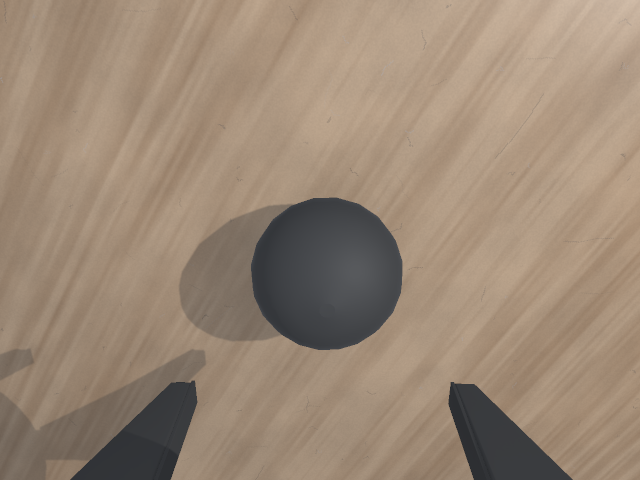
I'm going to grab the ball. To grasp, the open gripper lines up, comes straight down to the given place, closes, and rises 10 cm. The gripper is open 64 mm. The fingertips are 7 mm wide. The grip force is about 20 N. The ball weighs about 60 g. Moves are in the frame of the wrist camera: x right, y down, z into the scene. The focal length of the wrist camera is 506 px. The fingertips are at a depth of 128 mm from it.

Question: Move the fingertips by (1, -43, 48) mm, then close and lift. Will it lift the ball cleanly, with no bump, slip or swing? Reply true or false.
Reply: false

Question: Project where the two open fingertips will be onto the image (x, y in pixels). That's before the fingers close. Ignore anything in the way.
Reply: (233, 225) and (417, 226)

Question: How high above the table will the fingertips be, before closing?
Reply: 39 mm
